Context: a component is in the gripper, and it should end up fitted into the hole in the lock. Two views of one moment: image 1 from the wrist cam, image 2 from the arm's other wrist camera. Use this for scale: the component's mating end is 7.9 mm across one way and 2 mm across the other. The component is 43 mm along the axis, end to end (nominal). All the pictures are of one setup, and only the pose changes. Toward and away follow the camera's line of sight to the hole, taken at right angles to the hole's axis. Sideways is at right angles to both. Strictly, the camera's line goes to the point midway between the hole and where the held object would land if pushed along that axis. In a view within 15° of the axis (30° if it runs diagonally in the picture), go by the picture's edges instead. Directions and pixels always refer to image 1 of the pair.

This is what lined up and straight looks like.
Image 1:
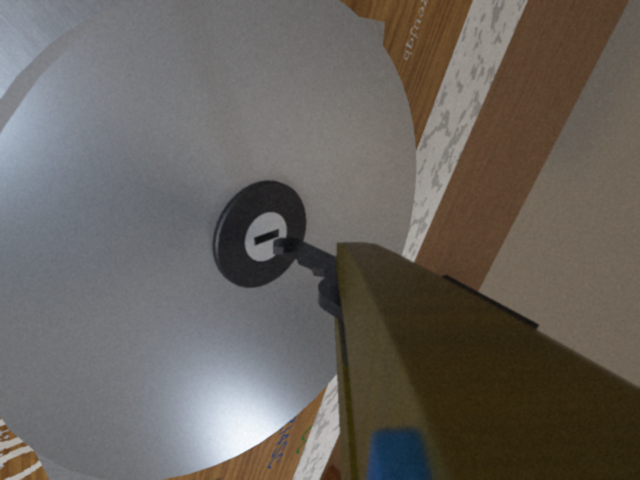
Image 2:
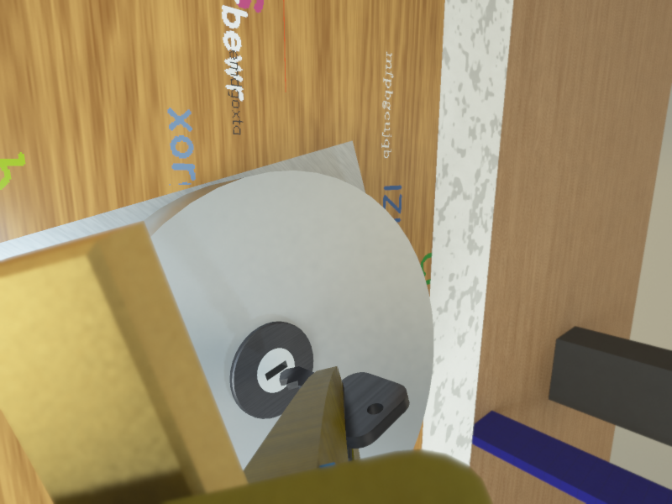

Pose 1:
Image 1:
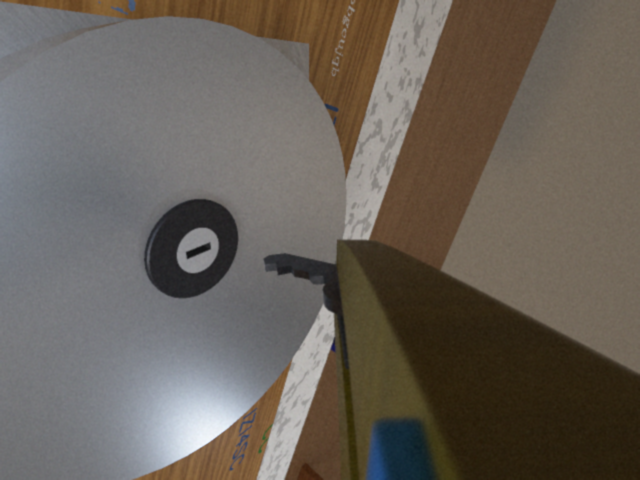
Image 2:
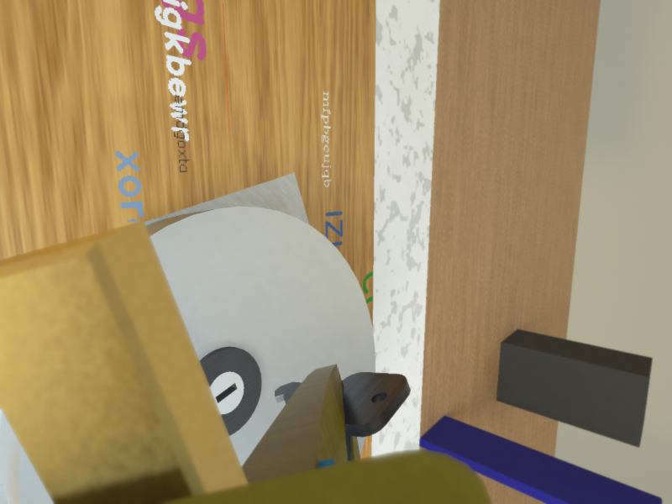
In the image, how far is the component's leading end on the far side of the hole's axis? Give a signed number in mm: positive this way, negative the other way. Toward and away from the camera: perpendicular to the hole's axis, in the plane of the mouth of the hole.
0.5
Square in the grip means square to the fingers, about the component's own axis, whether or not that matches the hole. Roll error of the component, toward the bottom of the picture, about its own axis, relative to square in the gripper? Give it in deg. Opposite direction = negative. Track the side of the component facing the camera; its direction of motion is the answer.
-1

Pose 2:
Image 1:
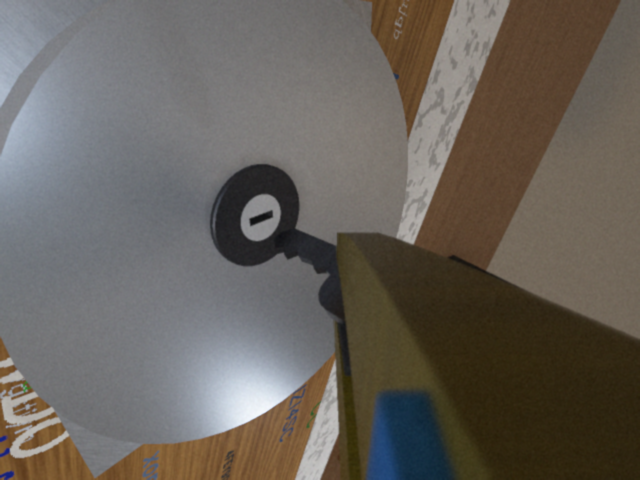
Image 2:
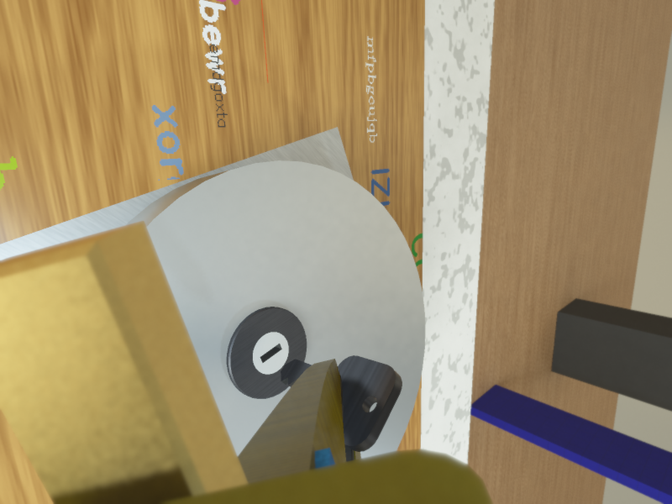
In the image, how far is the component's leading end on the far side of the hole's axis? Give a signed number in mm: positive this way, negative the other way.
-1.4
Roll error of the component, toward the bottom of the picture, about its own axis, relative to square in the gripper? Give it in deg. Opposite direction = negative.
28
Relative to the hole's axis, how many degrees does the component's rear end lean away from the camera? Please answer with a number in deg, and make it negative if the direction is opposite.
-2
